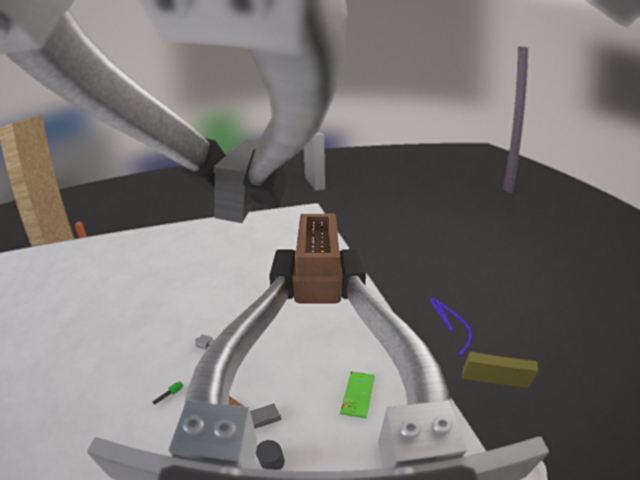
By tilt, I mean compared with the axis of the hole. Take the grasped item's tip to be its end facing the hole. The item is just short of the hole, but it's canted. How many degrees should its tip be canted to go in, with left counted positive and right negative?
-9°

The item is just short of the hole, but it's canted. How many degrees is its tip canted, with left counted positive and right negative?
+9°

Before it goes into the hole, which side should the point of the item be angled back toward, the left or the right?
It should be angled back toward the right.

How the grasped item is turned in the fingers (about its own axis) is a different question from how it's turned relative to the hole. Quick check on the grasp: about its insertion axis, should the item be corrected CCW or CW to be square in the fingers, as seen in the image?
CW

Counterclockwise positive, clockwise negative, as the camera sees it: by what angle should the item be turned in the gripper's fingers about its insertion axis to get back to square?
-3°

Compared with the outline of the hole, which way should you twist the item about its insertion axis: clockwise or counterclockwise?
Twist it counterclockwise.

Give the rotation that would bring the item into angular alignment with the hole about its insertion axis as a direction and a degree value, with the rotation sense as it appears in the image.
anticlockwise 5 deg

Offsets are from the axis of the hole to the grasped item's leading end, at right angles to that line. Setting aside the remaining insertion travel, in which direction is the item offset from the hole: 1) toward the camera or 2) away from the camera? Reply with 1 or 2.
1

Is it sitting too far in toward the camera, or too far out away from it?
Too far in toward the camera

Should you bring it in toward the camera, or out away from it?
Out away from it

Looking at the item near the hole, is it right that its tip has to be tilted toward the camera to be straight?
Yes

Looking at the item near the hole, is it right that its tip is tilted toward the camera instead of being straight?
No

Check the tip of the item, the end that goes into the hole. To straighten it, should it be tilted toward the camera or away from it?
Toward the camera

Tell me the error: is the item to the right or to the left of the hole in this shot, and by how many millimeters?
To the left, 32.4 millimeters

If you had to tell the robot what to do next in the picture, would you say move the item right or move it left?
I'd say move it right.

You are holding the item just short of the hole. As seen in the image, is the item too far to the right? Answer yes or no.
No
